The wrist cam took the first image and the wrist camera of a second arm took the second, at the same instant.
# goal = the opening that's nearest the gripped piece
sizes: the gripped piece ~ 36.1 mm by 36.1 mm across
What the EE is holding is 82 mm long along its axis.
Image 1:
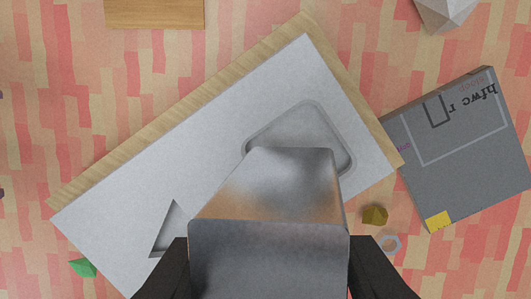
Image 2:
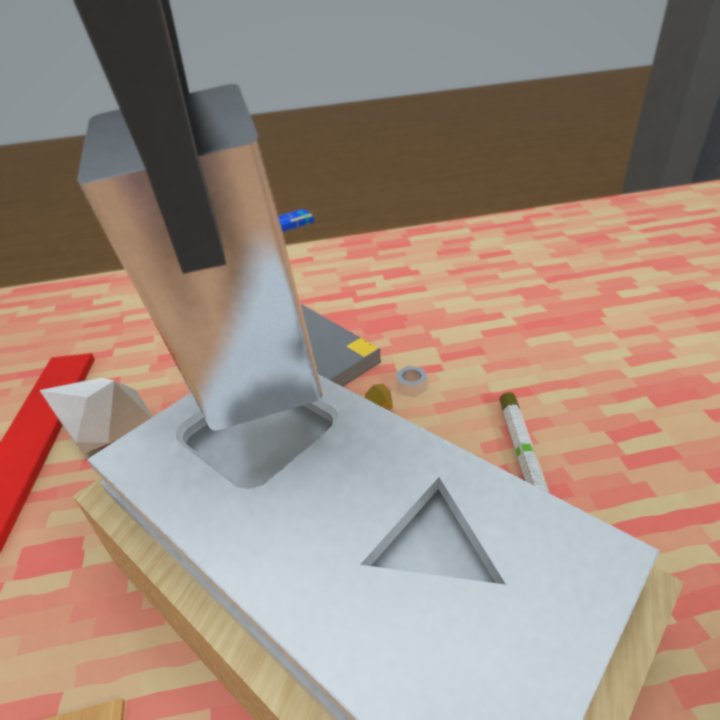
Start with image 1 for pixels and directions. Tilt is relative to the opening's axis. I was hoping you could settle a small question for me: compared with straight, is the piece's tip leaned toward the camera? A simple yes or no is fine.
No
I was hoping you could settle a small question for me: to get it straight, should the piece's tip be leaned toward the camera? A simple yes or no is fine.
Yes
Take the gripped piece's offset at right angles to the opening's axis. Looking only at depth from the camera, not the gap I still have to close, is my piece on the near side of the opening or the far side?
It's on the far side.
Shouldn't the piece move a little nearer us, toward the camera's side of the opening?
Yes
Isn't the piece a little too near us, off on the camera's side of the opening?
No
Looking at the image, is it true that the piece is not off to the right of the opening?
Yes
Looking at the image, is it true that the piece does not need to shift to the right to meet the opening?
No
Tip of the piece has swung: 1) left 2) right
2
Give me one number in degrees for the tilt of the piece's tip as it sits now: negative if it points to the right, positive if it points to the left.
-7°
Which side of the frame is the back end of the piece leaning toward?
Left
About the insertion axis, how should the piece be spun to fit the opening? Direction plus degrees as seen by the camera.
CCW 34°
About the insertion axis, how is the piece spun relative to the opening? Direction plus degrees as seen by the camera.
CW 34°
